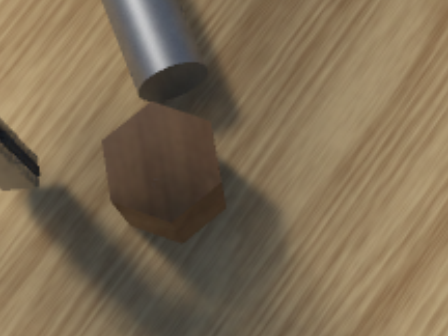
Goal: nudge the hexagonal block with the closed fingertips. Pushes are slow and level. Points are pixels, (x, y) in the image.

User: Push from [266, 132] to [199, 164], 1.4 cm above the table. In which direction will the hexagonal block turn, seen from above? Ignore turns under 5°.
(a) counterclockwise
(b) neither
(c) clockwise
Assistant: b
